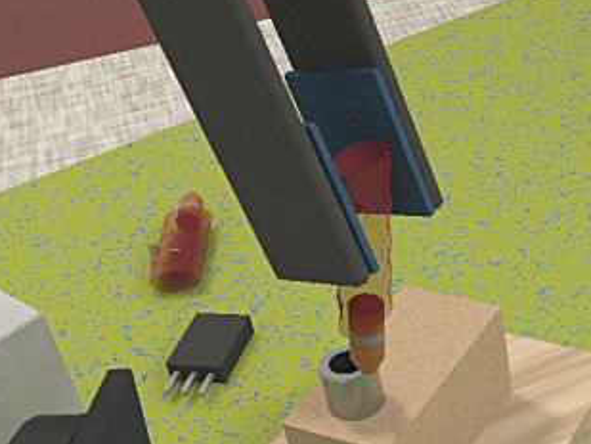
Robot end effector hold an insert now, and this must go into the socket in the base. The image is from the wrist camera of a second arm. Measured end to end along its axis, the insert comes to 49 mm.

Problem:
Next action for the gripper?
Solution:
Swing the insert's top 8.1 degrees left, pivoting on its bottom. Shift the insert 3.9 mm left and 4.2 mm to the far side. Then push it straight in.
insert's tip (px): x=368, y=368
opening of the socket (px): x=347, y=362
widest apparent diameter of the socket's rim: 37 px
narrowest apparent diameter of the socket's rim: 23 px
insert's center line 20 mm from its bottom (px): x=365, y=289
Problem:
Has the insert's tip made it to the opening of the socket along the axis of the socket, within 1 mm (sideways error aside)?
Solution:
yes
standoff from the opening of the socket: 0.4 mm
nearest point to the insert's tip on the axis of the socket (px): x=346, y=360
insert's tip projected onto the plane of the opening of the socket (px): x=368, y=370
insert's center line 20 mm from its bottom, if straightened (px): x=350, y=289
